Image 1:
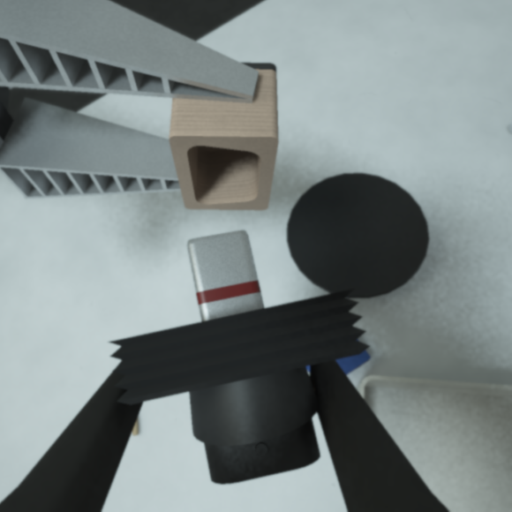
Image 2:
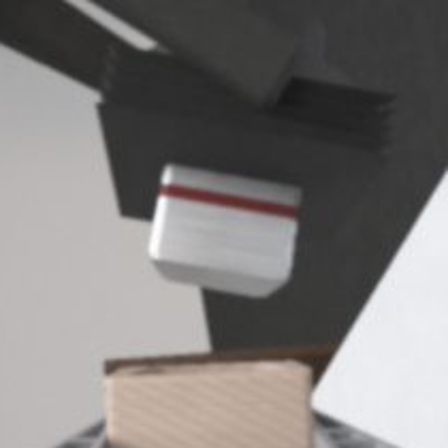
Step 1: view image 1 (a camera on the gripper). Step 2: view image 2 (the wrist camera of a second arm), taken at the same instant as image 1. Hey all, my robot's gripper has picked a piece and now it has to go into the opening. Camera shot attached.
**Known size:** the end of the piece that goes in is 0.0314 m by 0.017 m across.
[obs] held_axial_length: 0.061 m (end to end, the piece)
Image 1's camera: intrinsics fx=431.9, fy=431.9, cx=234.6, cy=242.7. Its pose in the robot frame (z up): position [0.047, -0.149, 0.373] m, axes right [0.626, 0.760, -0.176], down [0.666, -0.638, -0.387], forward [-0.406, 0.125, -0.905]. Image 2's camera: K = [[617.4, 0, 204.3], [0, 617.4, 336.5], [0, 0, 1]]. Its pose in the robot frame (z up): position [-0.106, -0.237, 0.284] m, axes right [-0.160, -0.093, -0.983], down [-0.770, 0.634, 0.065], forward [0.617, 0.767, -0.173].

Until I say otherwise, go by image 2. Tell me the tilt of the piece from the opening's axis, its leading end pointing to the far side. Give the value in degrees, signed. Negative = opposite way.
-13
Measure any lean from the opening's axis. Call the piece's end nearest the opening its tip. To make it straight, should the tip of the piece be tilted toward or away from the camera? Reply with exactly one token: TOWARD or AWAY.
AWAY
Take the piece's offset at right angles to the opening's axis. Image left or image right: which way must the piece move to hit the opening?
Image left
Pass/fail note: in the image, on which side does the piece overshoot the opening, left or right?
Right
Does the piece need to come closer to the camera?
No.
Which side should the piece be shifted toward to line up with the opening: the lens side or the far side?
the far side
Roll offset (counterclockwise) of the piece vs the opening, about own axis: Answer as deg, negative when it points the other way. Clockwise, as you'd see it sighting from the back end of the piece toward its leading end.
2
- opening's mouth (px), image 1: [225, 178]
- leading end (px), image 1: [219, 242]
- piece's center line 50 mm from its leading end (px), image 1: [255, 414]
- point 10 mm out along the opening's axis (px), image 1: [224, 207]
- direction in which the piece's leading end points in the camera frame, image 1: [-0.21, -0.96, 0.17]
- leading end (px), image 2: [215, 279]
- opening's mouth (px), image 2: [207, 368]
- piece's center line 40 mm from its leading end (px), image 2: [242, 123]
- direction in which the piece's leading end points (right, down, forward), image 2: [-0.17, 0.97, -0.20]
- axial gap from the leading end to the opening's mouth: 20 mm
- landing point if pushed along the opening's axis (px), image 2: [219, 368]
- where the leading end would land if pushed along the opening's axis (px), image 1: [220, 182]
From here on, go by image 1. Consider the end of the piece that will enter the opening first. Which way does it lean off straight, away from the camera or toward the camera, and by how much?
Toward the camera, 12°
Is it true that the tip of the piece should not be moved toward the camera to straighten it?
Yes
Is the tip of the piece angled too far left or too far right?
Too far left
